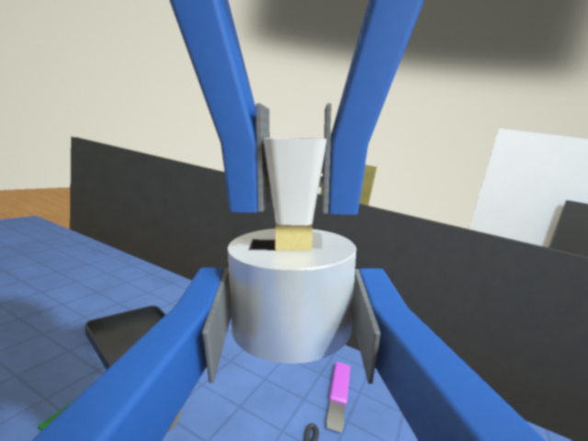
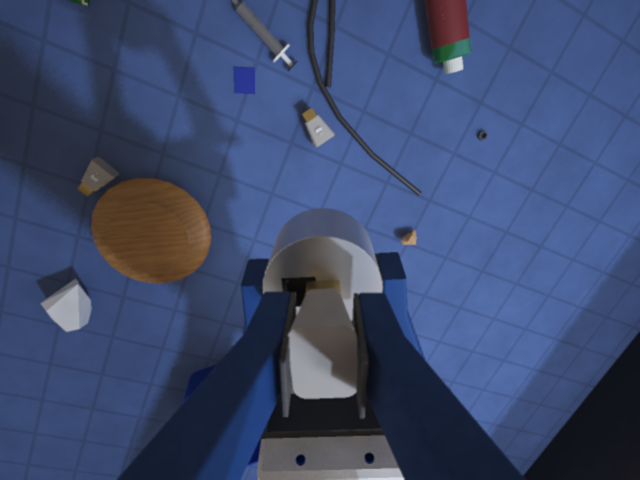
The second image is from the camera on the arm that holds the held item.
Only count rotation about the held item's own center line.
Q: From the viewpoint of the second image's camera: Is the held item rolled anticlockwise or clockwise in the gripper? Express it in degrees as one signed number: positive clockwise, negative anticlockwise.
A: -4
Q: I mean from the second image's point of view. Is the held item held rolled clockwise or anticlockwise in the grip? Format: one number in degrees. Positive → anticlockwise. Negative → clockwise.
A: 4
